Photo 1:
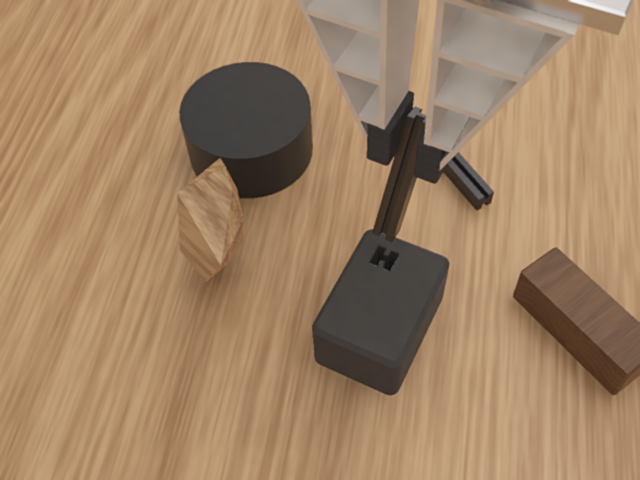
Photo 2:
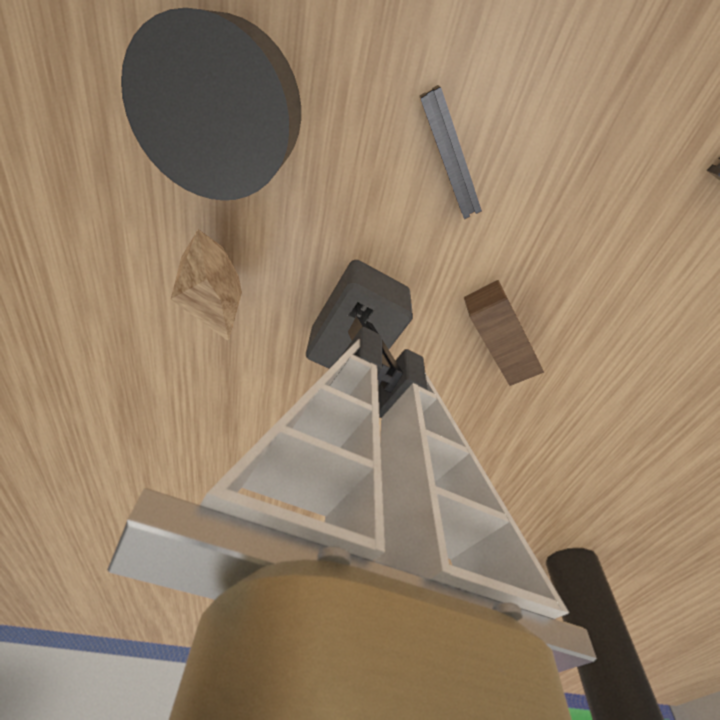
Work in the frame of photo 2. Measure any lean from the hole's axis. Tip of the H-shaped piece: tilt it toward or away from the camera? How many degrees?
Toward, 15°
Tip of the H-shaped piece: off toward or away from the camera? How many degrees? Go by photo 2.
Away, 15°
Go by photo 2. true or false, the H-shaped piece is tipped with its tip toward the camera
false
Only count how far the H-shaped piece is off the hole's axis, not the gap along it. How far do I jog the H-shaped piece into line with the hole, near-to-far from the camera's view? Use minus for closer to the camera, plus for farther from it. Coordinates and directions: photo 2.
+1.5 mm
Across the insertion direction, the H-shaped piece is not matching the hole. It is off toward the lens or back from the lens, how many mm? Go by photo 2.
Toward the lens, 1.5 mm.
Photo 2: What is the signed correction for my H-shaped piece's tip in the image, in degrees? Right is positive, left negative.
11°
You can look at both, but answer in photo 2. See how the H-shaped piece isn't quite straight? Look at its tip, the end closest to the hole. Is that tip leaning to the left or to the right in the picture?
Left
